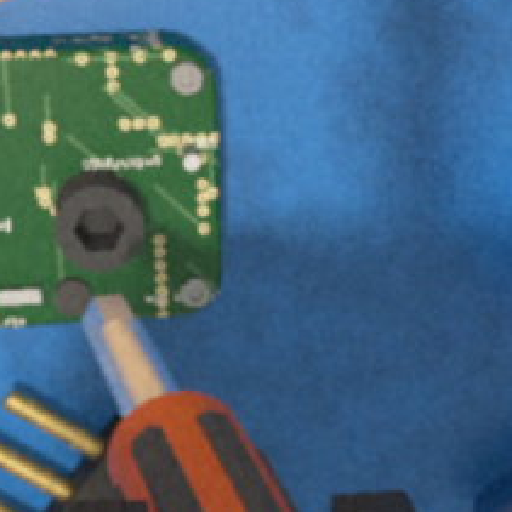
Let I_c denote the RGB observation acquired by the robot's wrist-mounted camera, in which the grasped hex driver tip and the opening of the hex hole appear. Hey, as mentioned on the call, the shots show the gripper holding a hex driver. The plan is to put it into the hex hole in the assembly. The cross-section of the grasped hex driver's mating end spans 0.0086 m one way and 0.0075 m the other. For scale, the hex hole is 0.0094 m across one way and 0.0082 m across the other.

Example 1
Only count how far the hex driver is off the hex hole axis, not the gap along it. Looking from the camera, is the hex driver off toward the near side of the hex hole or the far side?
Near side
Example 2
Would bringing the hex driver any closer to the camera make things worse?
Yes
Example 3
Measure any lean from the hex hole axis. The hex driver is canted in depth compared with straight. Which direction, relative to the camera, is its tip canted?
Toward the camera
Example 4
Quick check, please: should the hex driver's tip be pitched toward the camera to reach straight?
No
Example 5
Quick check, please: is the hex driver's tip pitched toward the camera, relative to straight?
Yes
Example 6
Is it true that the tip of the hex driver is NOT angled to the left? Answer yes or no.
no
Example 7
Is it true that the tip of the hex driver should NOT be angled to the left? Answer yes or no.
yes
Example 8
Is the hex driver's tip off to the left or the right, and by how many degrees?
The left, 10°
